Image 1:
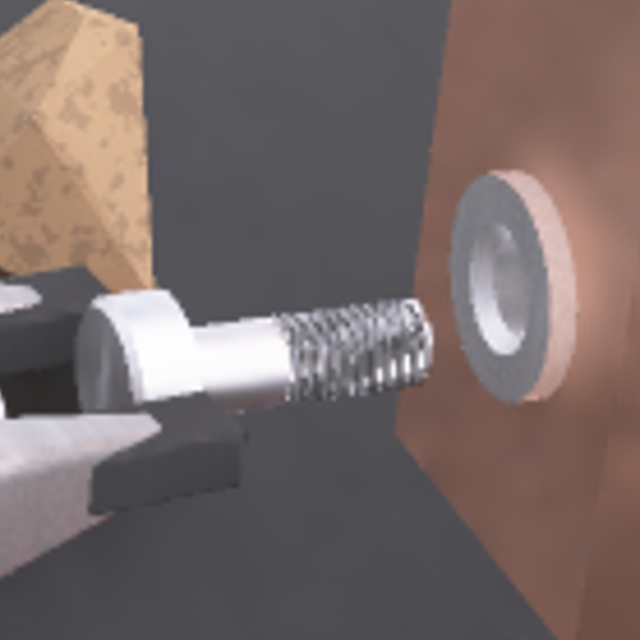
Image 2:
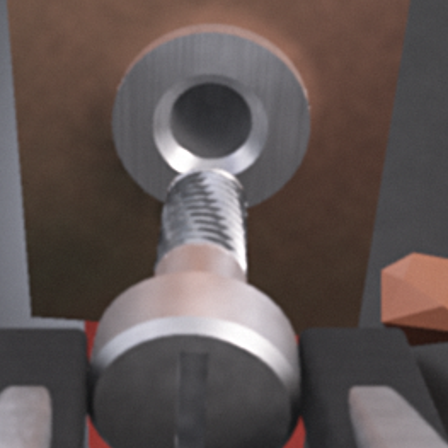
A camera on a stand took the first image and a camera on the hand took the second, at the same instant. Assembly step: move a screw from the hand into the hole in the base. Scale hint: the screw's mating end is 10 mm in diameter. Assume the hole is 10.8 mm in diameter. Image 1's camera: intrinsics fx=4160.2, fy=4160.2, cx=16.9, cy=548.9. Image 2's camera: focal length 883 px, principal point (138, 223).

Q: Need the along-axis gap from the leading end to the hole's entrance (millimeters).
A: 9.5 mm

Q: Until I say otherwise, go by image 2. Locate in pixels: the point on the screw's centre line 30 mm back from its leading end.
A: (194, 360)

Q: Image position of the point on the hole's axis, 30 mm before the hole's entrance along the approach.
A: (196, 254)

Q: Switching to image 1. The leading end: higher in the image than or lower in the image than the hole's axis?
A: lower

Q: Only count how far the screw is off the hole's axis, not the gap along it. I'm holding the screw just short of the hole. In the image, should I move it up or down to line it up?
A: up

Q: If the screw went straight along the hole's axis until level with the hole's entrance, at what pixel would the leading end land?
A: (493, 331)

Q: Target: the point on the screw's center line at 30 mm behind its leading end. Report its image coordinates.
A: (162, 377)

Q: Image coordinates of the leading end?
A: (415, 341)

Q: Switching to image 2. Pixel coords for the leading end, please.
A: (205, 200)

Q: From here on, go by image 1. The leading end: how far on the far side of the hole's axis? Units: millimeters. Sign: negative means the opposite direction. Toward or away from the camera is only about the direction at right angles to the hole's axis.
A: 2.7

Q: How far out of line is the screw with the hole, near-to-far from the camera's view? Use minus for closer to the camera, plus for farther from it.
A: +2.7 mm

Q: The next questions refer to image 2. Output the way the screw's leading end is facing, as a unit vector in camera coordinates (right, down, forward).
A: [0.10, -0.52, 0.85]

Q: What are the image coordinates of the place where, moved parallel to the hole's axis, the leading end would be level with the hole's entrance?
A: (209, 165)

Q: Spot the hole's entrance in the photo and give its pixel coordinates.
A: (209, 128)

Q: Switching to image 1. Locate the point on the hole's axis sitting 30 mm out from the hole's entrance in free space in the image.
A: (246, 319)

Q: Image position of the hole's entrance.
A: (498, 288)

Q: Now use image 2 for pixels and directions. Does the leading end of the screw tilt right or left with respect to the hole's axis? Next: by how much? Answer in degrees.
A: left, 1°
